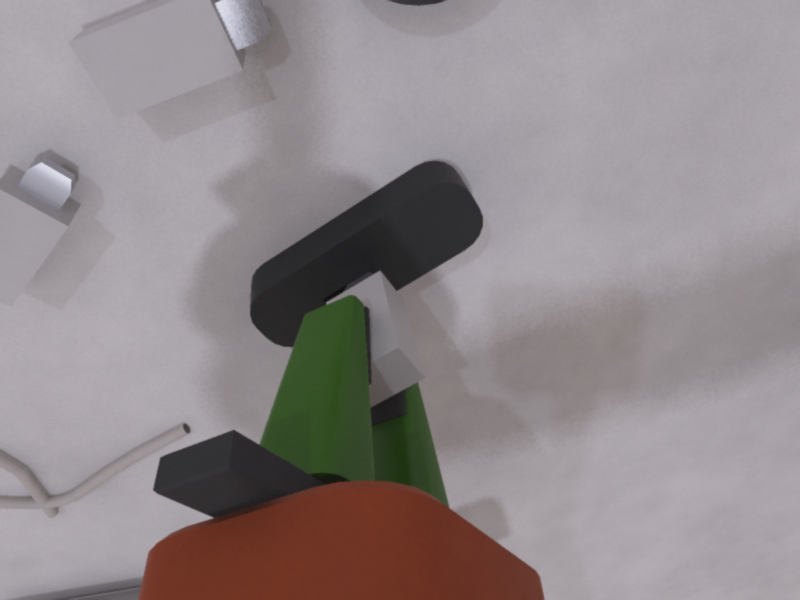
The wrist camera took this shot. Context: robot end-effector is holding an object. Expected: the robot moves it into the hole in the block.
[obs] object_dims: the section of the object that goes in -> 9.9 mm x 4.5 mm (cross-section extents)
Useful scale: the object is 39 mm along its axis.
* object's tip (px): [361, 282]
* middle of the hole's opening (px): [342, 295]
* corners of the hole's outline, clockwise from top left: [322, 299], [352, 280], [362, 292], [332, 310]
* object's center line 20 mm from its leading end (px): [370, 327]
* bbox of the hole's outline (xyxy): [322, 280, 362, 310]
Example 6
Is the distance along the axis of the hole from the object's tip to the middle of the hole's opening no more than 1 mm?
yes
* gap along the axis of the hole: 0.2 mm
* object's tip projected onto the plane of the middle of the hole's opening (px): [361, 281]
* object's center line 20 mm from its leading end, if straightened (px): [371, 326]
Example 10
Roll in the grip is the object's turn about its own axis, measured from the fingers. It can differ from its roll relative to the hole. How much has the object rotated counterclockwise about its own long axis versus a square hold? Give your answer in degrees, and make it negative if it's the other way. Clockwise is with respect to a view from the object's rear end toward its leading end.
-0.7
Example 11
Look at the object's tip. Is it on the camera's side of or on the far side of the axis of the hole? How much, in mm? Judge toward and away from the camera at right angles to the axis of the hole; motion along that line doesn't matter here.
3.6 mm to the camera's side
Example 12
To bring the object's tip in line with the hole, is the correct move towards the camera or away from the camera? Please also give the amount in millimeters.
3.6 mm away
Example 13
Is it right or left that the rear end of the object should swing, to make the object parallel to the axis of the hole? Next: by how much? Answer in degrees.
1.1 degrees right
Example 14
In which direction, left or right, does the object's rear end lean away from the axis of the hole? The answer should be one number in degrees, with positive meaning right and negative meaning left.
-1.1
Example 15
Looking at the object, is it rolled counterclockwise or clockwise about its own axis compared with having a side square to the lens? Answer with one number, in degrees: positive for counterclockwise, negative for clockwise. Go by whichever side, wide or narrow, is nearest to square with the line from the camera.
24.4
